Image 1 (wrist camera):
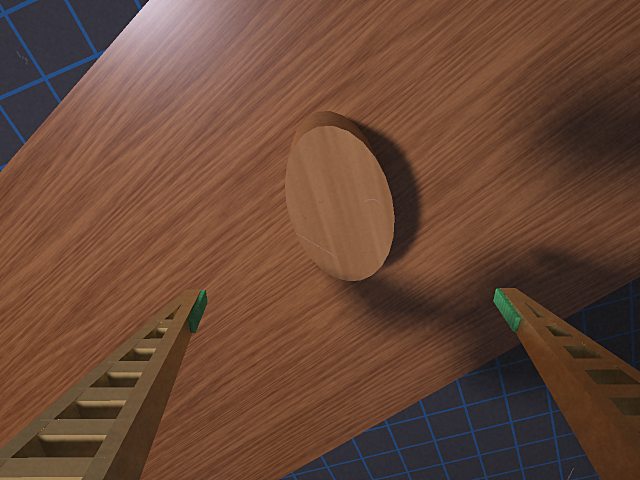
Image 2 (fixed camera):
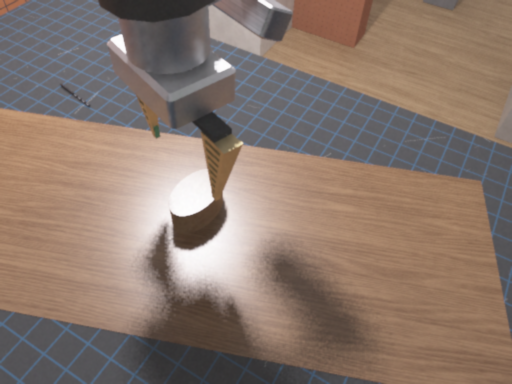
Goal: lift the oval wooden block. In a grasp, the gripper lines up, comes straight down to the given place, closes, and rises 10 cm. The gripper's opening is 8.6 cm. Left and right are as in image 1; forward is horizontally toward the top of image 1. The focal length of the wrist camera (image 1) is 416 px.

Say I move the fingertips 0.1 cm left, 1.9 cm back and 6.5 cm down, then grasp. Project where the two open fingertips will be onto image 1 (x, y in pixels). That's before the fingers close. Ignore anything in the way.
(243, 250) and (430, 249)

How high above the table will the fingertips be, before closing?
0.9 cm

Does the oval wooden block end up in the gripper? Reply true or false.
false

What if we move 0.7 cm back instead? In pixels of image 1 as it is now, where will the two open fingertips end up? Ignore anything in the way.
(209, 313) and (490, 312)

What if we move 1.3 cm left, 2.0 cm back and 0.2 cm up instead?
(173, 353) and (445, 351)
